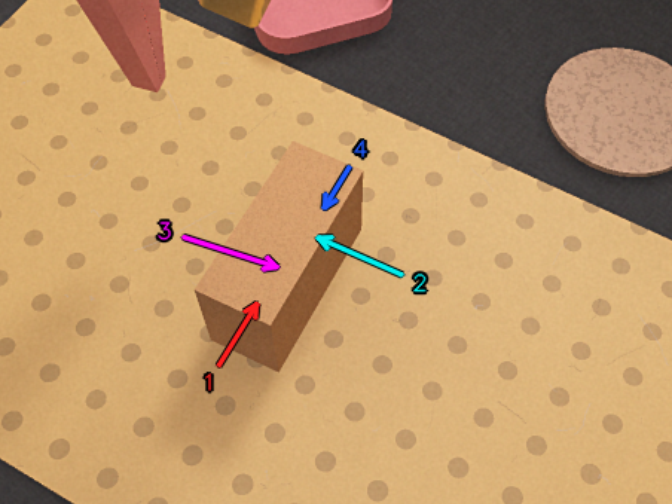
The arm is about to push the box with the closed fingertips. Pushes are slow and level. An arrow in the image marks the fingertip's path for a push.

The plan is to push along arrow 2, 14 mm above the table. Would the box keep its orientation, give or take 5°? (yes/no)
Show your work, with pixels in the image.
The push goes from (401, 274) to (318, 238).
In the image, it goes mostly left.
The center of mass is at (285, 256). Projected to the push's height, it's at (287, 270).
The push's line passes above the center of mass.
Pushing left, above the center of mass, turns it counterclockwise.
Answer: no
